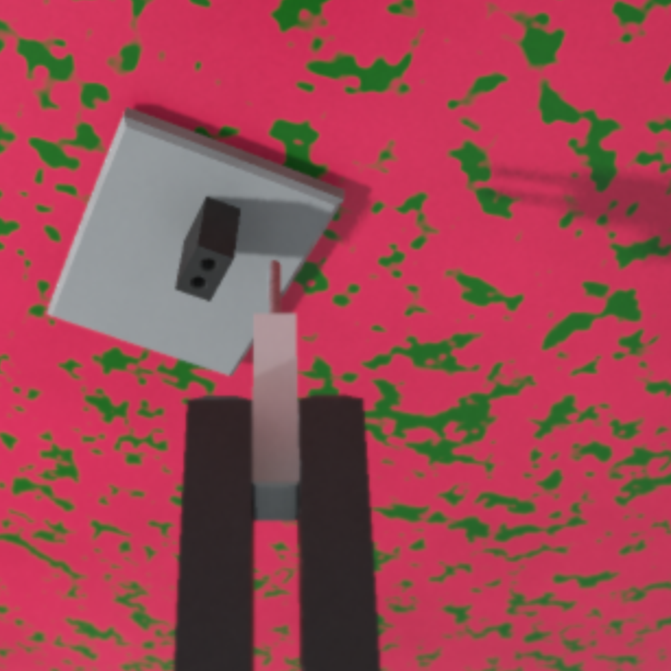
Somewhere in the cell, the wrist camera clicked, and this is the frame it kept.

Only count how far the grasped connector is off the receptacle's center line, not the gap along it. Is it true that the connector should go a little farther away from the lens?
Yes
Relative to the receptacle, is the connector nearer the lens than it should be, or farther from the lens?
Nearer
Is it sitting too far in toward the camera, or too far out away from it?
Too far in toward the camera
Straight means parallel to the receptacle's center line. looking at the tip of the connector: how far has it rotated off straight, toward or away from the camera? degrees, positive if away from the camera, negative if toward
-5°
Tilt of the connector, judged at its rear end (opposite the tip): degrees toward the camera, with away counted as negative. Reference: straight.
-5°
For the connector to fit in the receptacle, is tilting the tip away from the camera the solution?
Yes
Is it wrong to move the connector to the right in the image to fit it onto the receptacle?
Yes
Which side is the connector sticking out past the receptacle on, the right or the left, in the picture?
right
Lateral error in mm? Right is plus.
8.5 mm
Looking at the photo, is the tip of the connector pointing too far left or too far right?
It's pointing too far left.
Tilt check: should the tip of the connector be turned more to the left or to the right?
right
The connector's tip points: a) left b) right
a
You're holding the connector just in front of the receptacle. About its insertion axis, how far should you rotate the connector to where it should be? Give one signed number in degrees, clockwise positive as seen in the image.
+24°
